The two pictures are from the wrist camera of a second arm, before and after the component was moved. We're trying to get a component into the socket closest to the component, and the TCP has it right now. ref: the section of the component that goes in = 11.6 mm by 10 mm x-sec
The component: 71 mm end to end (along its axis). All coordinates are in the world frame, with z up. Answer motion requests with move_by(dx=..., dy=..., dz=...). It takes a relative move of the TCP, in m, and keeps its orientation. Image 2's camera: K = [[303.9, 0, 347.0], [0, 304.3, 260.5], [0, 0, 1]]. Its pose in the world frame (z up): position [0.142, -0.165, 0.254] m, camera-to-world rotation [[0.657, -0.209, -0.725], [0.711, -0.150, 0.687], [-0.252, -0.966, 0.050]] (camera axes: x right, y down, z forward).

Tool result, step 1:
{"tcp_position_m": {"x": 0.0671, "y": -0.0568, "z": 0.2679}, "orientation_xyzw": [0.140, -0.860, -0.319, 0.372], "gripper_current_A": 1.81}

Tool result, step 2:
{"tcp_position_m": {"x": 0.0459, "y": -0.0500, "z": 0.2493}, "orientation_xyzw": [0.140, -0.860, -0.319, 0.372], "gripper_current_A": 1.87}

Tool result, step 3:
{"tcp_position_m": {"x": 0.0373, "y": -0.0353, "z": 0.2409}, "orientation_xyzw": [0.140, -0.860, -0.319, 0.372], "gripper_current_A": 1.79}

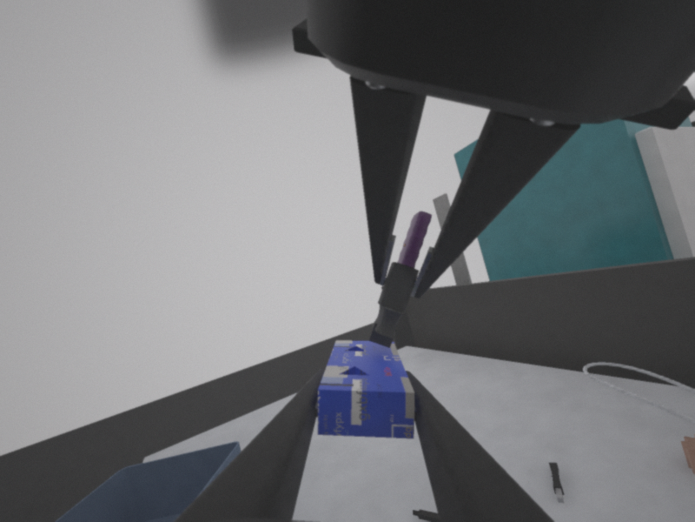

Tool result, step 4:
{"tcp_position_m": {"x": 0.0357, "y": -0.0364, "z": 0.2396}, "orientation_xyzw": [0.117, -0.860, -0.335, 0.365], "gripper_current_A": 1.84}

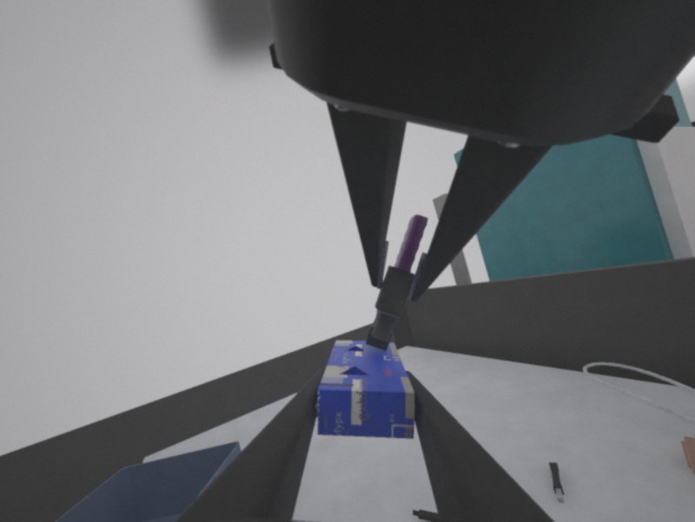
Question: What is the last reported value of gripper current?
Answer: 1.84 A

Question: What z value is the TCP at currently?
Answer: 0.2396 m

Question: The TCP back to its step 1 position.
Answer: move_by(dx=0.0314, dy=-0.0204, dz=0.0283)
